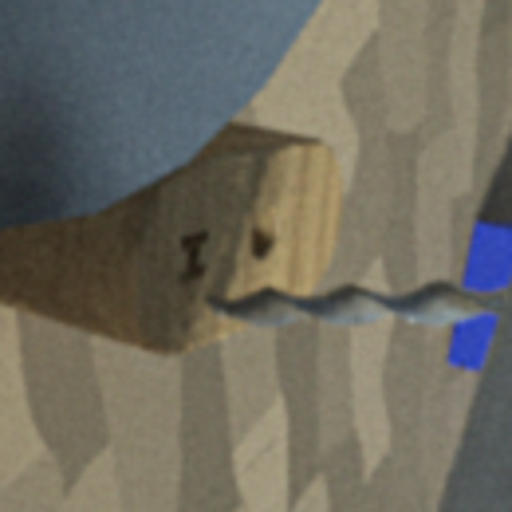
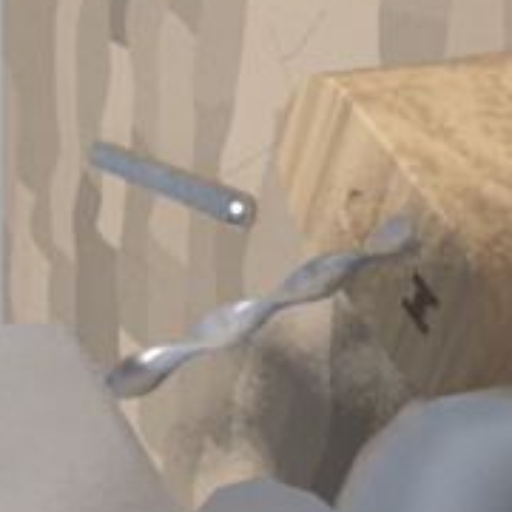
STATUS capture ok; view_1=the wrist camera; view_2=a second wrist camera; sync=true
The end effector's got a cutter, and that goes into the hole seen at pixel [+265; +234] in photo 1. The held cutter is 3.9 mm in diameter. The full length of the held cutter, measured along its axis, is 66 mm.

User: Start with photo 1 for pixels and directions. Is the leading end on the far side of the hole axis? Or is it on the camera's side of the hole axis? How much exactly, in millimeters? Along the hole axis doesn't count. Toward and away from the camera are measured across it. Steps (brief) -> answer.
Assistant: Photo 1: leading end at [219, 307], hole at [265, 234]
Photo 2: leading end at [409, 231], hole at [355, 215]
Let g be the gap along the axis, d the offset away from photo 1's camera, and s the offset downward in photo 1
s ≈ 8.3 mm
In photo 1 it looks -2.8 mm out along the axis: 0.87 g + 0.49 d - 0.02 s = -2.8
In photo 2 it looks 2.3 mm across the axis (down is positive): -0.89 d - 0.45 s = 2.3
Solving: g = 0.8 mm, d = -6.8 mm
=> camera's side, 6.8 mm

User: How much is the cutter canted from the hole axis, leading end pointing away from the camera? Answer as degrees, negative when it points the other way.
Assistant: 13

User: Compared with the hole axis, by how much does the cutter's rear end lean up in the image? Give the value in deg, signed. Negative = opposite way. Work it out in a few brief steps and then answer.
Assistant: Leading end at [219, 307]
30 mm back along its center line: [476, 301]
If it were straight, that would be at [498, 383]
The difference has a component of 74.8 px up in the image
At about 11.38 px/mm, that's 74.8 / 11.38 = 6.6 mm
Its rear end leans asin(6.6 / 30) = 13° that way, so its leading end points down in the image
=> 13
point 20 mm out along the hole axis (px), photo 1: [439, 276]
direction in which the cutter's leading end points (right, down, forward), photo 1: [-0.89, 0.01, 0.46]
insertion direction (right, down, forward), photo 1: [-0.94, -0.23, 0.26]
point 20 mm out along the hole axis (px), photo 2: [176, 243]
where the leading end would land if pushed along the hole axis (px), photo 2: [415, 230]
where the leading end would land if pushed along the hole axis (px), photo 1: [213, 305]
